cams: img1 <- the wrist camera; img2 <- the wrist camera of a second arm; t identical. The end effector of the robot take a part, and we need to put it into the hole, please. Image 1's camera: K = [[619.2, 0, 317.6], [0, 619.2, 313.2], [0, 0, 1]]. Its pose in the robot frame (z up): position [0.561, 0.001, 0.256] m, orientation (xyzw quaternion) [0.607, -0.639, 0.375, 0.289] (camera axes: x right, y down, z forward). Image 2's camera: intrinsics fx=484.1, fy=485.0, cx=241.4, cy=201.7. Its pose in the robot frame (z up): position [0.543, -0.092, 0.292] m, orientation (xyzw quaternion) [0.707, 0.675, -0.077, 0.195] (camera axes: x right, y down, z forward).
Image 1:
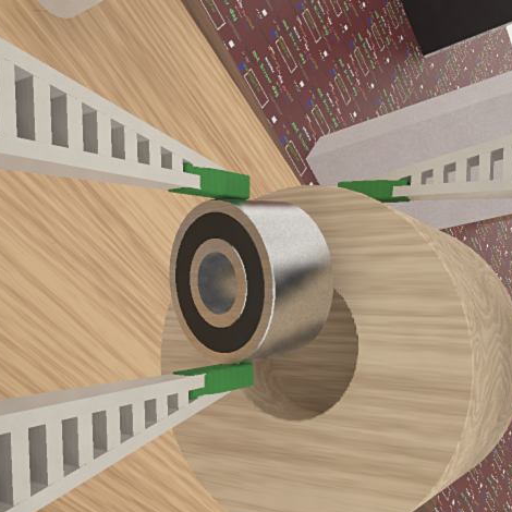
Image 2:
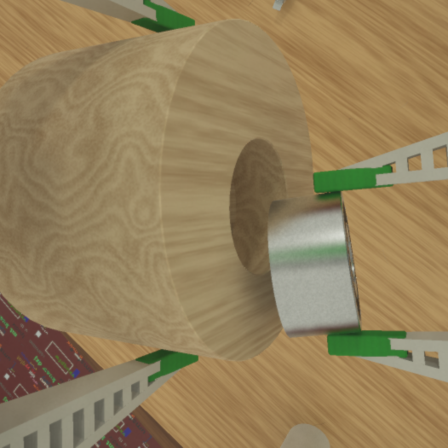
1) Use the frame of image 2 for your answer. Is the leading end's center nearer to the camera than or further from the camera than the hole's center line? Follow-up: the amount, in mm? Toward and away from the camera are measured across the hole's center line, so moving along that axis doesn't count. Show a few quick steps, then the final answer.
Image 2: leading end at x=283, y=267, hole at x=262, y=206
Image 1: leading end at x=276, y=277, hole at x=290, y=346
Let g be the gap along the axis, d the offset away from image 2's camera, and s the offset downward in image 2
s ≈ 19.2 mm
In image 2 it looks 6.8 mm out along the axis: 0.91 g + 0.42 d - 0.03 s = 6.8
In image 1 it looks 3.3 mm out along the axis: 0.52 g + 0.84 d - 0.15 s = 3.3
Solving: g = 6.6 mm, d = 3.3 mm
Final answer: Further, 3.3 mm
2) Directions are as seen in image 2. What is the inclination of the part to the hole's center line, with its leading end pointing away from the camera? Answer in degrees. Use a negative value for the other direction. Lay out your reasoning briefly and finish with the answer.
If it were straight, the part would be seen about 68° from end-on
It's seen about 80° from end-on
Its tail end leans 80 - 68 = 12° further from the camera, so its leading end points nearer to the camera
Final answer: -12
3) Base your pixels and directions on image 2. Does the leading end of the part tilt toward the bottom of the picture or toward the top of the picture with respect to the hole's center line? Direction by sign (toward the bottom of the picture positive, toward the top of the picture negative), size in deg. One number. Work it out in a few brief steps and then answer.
Leading end at x=283, y=267
20 mm back along its center line: x=347, y=260
If it were straight, that would be at x=346, y=272
The difference has a component of 11.2 px toward the top of the picture
At about 3.34 px/mm, that's 11.2 / 3.34 = 3.4 mm
Its tail end leans asin(3.4 / 20) = 10° that way, so its leading end points toward the bottom of the picture
Final answer: +10
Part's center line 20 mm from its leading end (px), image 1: x=220, y=282
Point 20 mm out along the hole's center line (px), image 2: x=322, y=206
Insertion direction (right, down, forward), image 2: [-0.89, 0.00, 0.46]
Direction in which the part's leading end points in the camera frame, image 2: [-0.96, 0.15, 0.24]
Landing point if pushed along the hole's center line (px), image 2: x=264, y=266
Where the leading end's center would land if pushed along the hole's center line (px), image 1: x=288, y=279
